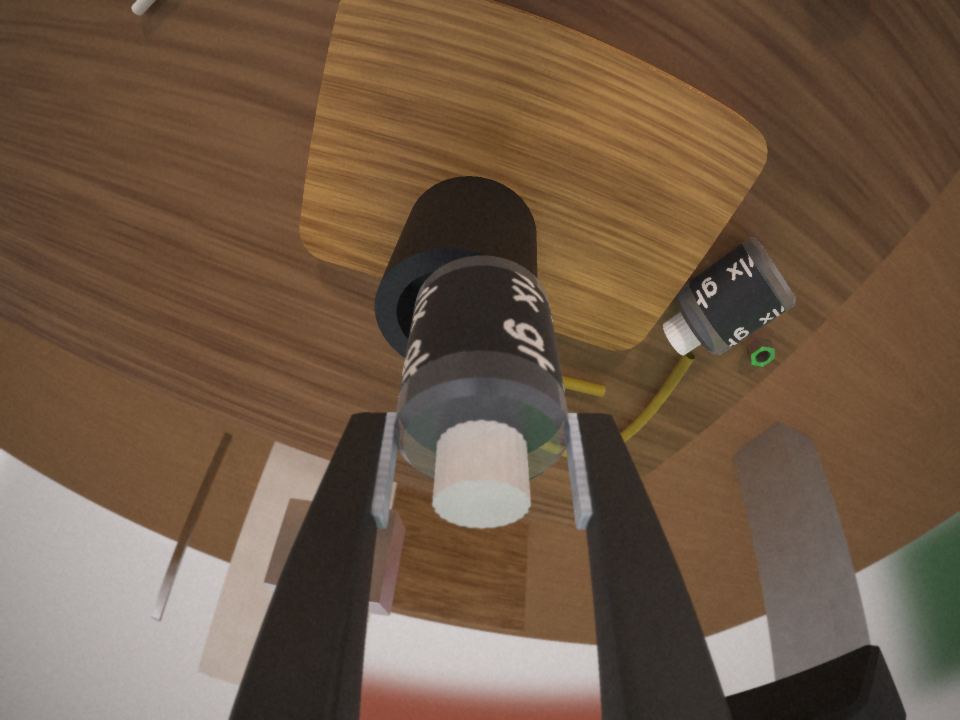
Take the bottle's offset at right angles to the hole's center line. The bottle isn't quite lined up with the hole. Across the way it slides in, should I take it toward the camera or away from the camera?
away
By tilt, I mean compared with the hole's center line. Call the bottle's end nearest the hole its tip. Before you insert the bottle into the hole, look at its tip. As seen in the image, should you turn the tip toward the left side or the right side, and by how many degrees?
The right side, 4 degrees
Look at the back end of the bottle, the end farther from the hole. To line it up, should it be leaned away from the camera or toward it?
Away
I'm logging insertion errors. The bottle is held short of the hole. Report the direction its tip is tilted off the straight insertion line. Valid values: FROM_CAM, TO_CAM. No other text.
FROM_CAM
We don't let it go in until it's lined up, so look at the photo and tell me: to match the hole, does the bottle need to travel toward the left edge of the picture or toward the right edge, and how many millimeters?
Toward the left edge, 6.6 mm
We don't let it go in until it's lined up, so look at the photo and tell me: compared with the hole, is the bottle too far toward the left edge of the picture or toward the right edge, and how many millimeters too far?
Toward the right edge, 6.6 mm
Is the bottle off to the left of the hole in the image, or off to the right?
It's off to the right.
